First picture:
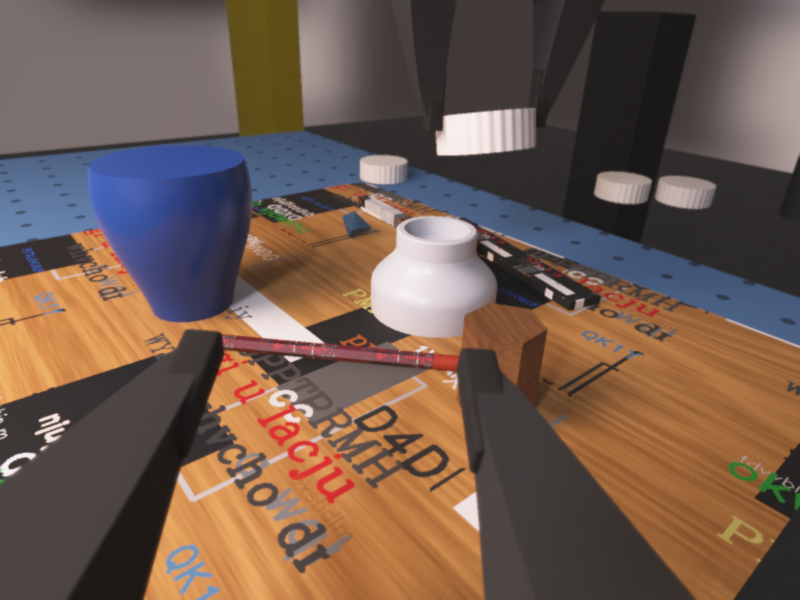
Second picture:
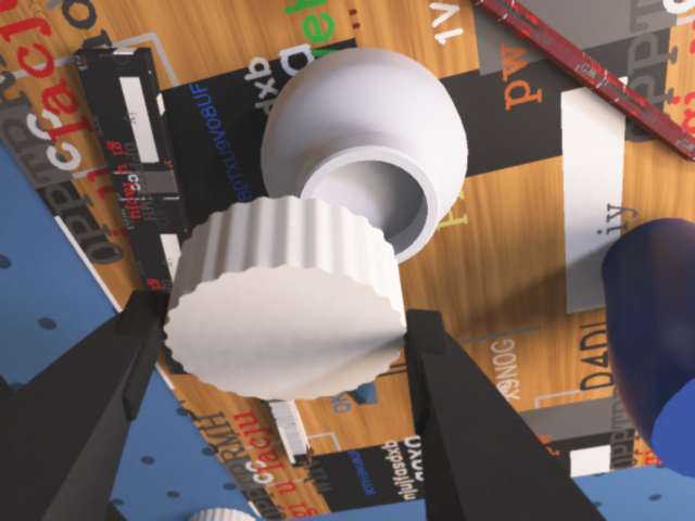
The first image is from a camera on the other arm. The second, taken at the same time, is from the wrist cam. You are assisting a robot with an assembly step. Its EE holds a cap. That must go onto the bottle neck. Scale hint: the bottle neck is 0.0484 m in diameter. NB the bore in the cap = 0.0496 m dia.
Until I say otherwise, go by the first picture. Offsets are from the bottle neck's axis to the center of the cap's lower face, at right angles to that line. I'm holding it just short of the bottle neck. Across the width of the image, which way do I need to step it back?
To the left.

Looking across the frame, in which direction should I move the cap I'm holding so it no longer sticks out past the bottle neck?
To the left.

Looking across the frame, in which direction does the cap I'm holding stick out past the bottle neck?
To the right.

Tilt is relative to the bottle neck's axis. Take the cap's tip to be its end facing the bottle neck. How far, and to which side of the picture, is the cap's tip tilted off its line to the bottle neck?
8° to the right

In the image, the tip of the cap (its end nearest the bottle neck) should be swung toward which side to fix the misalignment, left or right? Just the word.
left

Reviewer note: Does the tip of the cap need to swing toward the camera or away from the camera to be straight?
The tip needs to swing 9° away from the camera.

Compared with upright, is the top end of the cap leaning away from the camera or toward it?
away

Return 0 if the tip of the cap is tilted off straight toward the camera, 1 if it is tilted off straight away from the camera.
0
